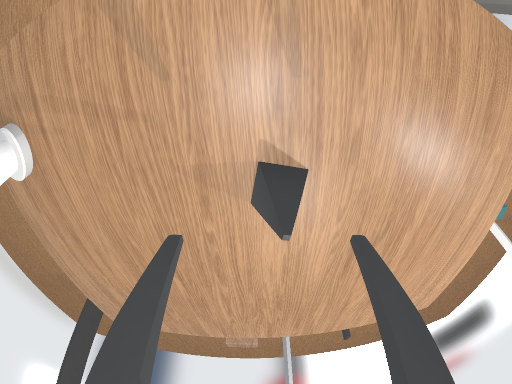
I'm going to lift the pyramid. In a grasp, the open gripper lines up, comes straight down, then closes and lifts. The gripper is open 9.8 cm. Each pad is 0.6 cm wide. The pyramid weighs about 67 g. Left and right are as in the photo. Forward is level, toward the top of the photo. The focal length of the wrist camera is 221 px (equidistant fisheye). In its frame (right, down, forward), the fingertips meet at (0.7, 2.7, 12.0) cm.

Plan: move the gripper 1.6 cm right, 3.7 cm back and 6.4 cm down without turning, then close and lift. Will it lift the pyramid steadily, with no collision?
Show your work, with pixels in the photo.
Open fingertips: (226, 215) and (333, 215)
Their height above the table: 4.5 cm
Way in: clear.
The fingers overlap it by 2.8 cm from their tips.
Width at the pads: 2.4 cm
Once gripped, the pads press on it about 20° from head-on.
Weight: about 67 g
Center of mass: (280, 198), 0.2 cm horizontally from the middle of where it's gripped
The pads can hold that.
Answer: Yes.

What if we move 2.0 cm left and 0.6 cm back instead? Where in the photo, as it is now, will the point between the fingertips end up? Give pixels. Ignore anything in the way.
(233, 246)

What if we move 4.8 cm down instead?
(265, 191)

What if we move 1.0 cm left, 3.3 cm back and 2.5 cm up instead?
(250, 307)

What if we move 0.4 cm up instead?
(269, 245)

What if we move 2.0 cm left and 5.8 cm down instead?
(238, 184)

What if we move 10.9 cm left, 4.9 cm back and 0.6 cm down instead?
(131, 270)

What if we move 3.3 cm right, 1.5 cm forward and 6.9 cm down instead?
(307, 161)
